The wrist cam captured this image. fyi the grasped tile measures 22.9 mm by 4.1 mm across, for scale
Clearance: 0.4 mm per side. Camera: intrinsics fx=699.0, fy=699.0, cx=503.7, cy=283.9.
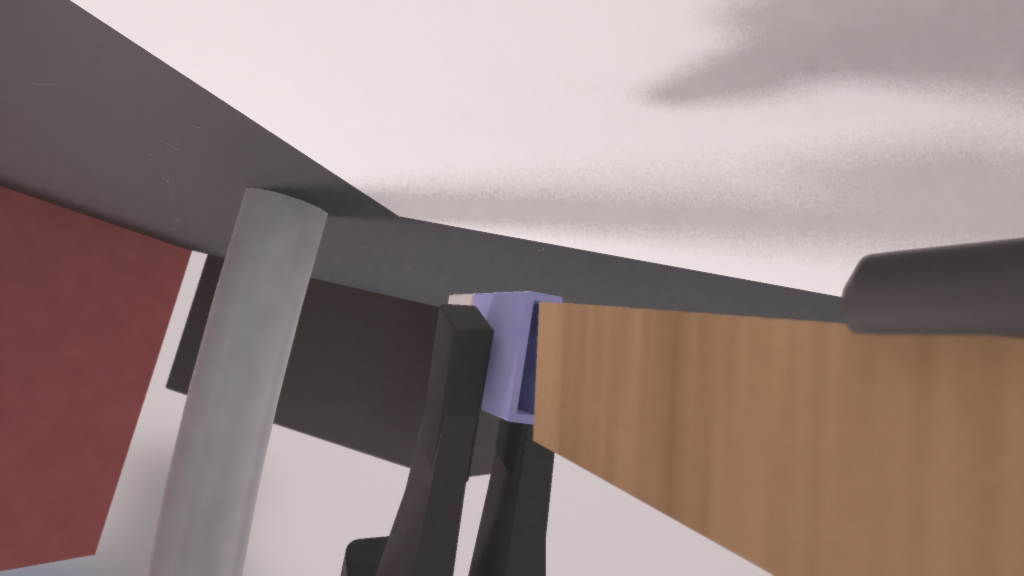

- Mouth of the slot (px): [535, 358]
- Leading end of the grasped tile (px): [547, 370]
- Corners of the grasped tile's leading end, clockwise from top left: [538, 301], [561, 302], [555, 439], [532, 440]
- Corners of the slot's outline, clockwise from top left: [533, 299], [554, 303], [537, 416], [516, 413]
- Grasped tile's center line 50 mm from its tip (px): [748, 432]
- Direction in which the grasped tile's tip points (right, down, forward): [-0.34, -0.01, 0.94]
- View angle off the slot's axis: 24°
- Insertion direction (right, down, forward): [-0.36, 0.03, 0.93]
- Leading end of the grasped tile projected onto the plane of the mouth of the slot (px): [492, 359]
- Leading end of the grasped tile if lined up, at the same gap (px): [597, 369]

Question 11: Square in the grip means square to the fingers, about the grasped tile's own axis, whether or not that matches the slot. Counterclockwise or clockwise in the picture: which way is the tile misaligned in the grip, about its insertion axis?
clockwise

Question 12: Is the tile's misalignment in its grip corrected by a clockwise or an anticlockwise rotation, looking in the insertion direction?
Anticlockwise

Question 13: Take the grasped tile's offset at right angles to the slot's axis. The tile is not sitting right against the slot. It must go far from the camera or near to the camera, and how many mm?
Far from the camera, by 9.4 mm.

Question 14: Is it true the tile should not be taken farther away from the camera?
No

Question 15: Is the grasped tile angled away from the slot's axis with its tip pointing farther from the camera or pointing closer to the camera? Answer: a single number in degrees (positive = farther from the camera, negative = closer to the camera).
1

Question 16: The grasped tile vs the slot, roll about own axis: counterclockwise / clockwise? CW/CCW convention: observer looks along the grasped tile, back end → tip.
Counterclockwise

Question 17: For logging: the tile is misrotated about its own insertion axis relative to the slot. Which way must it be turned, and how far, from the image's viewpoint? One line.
clockwise 8 degrees

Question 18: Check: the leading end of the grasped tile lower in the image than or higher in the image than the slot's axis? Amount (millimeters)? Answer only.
Lower, 1.9 mm

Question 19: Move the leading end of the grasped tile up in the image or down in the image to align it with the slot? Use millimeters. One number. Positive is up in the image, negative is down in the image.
1.9
